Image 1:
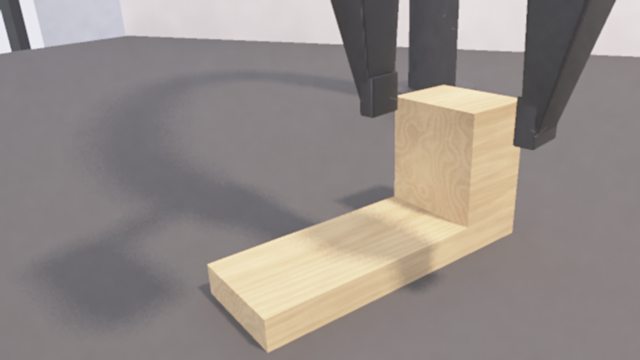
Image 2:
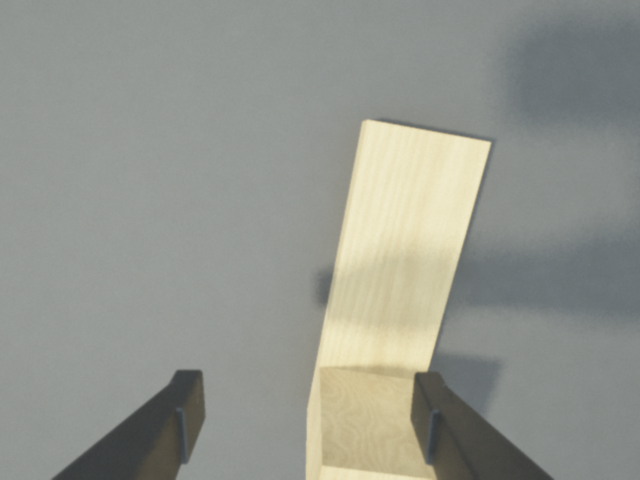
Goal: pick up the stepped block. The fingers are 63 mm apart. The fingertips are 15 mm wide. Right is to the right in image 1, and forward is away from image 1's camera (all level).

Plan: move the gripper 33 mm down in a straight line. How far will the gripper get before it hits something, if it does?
All the way
